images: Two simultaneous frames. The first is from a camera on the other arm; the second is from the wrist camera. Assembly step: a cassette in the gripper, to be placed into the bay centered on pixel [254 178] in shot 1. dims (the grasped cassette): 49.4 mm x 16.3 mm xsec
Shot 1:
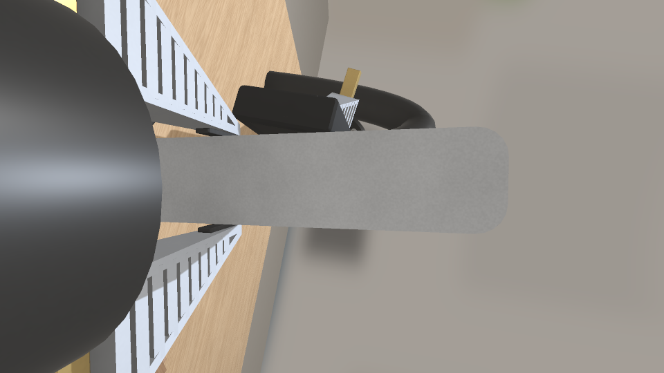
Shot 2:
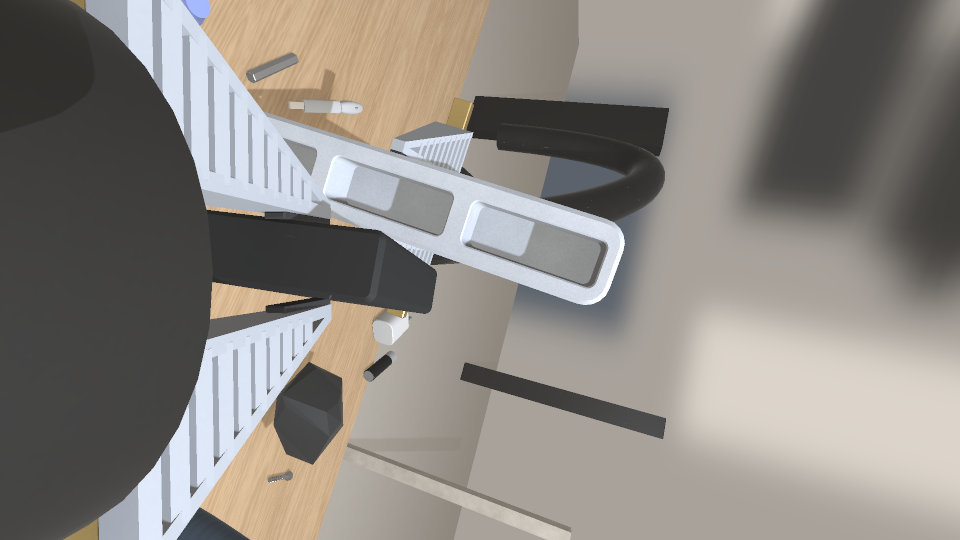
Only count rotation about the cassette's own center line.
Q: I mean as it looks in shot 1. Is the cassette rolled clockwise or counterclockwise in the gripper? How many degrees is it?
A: 7° counterclockwise
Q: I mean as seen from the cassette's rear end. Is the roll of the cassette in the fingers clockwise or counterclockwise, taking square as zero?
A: Clockwise
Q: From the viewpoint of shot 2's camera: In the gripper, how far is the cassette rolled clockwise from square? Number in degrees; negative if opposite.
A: 7
